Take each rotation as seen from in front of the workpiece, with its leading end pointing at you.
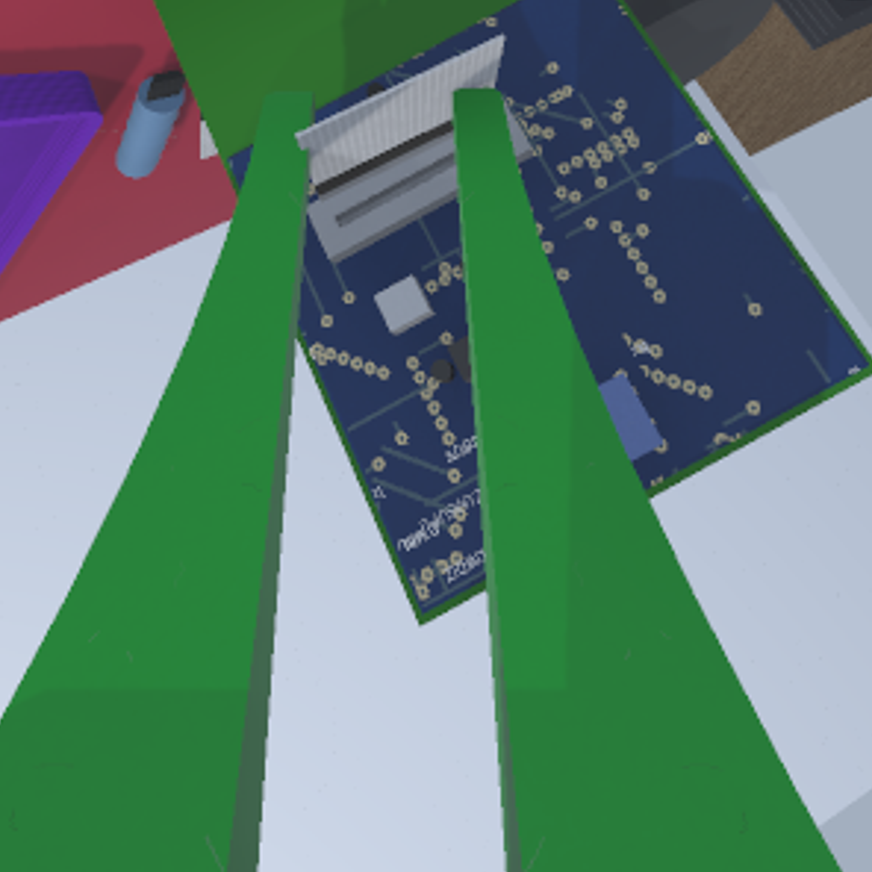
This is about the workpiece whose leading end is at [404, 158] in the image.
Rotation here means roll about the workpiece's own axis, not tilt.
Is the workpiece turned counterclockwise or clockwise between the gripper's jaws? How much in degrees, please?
26 degrees clockwise
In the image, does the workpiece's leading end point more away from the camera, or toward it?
away
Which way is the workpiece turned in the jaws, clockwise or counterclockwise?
clockwise
